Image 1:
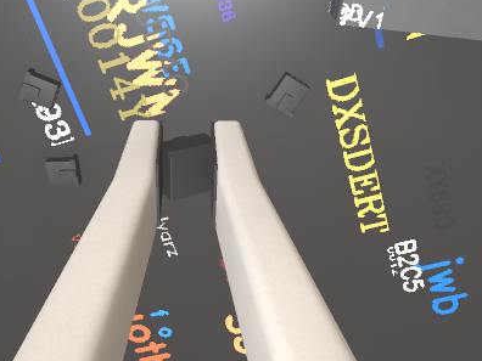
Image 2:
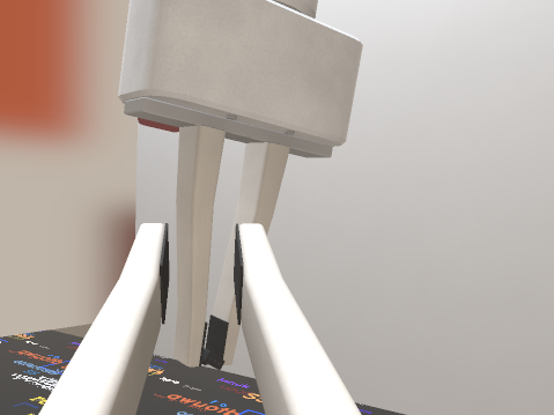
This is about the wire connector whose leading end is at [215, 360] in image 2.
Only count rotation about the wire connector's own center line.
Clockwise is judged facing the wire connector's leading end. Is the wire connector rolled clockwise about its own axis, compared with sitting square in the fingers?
yes
